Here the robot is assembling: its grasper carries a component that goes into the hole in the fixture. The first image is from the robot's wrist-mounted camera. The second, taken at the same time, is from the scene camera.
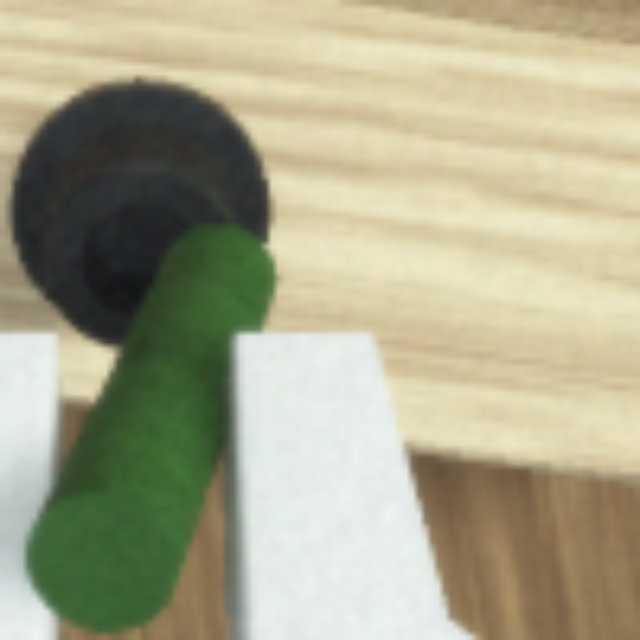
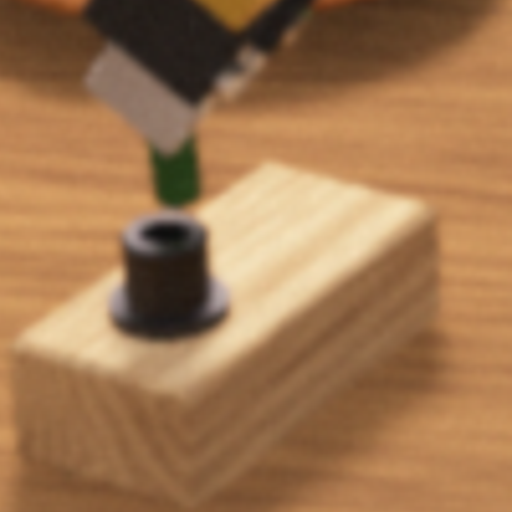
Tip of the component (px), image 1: [219, 277]
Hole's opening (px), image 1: [141, 261]
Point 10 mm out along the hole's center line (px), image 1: [143, 325]
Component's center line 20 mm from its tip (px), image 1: [152, 440]
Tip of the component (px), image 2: [178, 194]
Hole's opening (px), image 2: [164, 231]
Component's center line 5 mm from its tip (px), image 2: [174, 160]
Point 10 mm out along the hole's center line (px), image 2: [160, 154]
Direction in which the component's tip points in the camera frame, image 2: [0.04, 0.86, 0.51]
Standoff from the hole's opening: 2.9 mm
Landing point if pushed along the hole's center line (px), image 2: [180, 217]
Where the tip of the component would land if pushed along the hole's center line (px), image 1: [217, 260]
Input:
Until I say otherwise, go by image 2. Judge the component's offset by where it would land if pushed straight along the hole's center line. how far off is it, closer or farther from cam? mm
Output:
farther, 3.4 mm
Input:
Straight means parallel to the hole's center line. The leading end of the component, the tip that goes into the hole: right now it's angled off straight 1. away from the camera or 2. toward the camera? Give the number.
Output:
1
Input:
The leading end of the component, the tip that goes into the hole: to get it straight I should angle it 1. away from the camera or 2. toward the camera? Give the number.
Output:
2
